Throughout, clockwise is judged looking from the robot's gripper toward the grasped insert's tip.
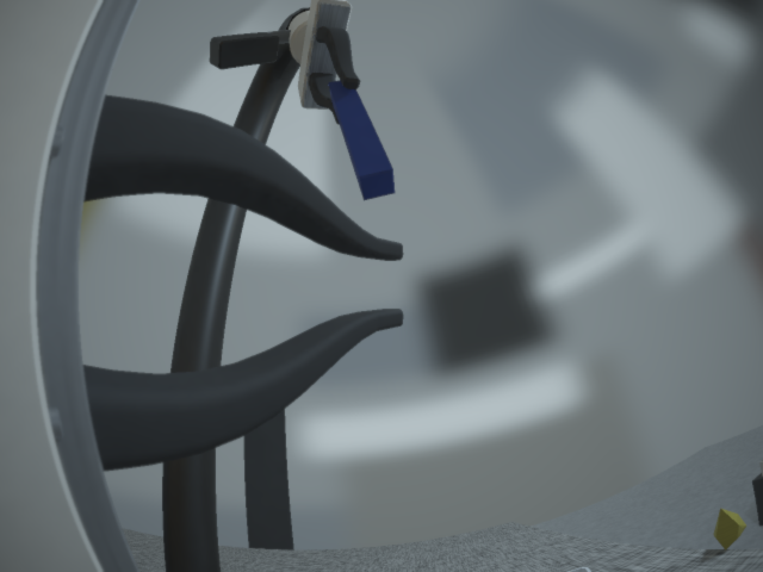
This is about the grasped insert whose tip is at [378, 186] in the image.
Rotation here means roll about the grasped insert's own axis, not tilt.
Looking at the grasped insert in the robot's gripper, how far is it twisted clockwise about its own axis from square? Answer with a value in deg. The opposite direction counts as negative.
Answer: 20
